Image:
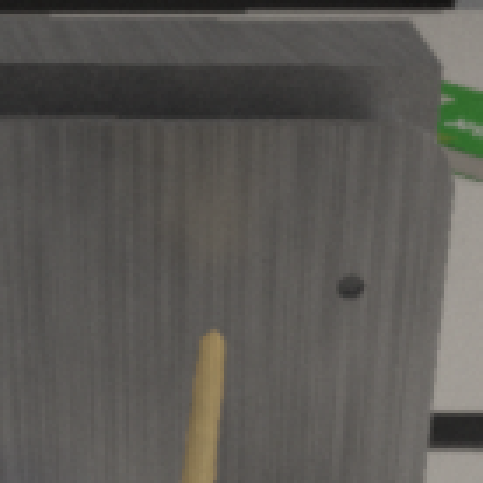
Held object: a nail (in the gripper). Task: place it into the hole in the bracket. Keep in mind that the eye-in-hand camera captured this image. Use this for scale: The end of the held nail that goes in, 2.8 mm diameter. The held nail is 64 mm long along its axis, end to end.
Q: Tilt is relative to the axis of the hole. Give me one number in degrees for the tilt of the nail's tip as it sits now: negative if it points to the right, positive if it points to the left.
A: -3°
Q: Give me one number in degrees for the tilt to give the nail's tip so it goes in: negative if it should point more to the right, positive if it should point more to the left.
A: +3°
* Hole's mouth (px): (351, 286)
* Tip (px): (214, 330)
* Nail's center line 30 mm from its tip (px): (200, 460)
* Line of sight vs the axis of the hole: 22 degrees
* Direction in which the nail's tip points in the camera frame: [0.06, -0.47, 0.88]
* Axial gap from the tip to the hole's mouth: 11.6 mm
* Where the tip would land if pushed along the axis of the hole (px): (212, 291)
